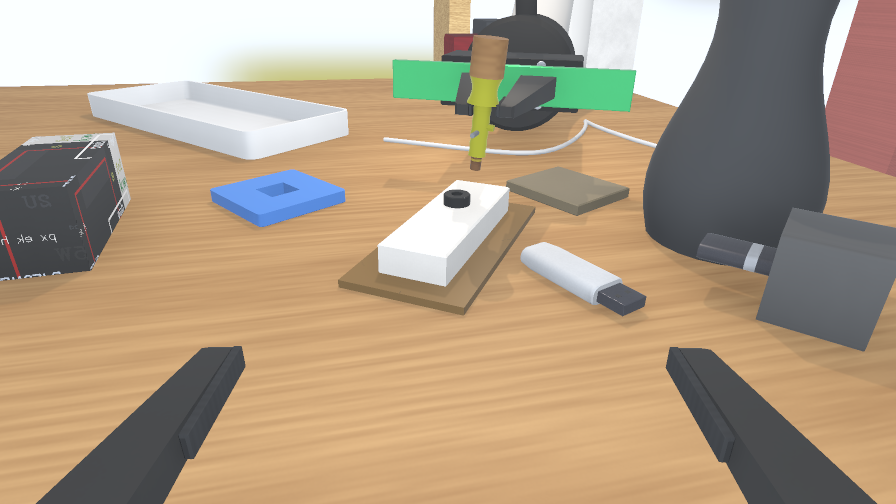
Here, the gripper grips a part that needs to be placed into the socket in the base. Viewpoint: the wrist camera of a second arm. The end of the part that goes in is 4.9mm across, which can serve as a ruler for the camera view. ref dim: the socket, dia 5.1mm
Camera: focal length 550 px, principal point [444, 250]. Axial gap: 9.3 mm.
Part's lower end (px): [475, 169]
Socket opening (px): [457, 193]
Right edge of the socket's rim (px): [462, 193]
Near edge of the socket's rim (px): [456, 195]
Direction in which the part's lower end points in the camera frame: [-0.09, 0.89, 0.45]
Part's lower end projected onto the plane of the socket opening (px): [474, 188]
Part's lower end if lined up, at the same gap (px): [457, 173]
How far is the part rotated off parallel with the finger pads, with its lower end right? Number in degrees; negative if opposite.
-4.6
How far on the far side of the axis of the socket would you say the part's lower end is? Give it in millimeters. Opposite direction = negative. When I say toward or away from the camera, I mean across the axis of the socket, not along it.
+7
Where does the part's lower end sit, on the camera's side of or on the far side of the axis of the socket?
Far side
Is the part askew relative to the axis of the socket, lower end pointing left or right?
Left
